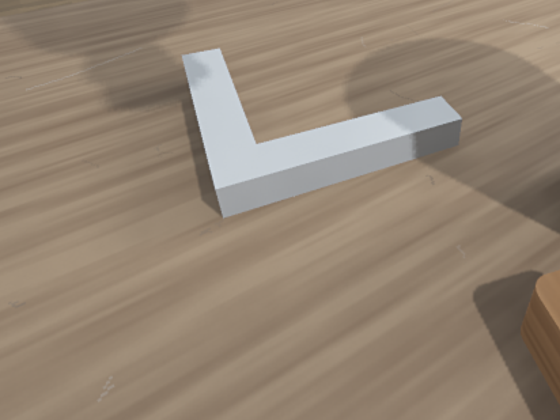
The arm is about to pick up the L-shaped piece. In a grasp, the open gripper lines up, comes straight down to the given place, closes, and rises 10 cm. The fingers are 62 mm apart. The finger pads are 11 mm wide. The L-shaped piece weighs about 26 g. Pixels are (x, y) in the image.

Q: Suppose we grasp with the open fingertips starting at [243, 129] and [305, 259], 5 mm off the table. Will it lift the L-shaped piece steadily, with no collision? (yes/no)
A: no
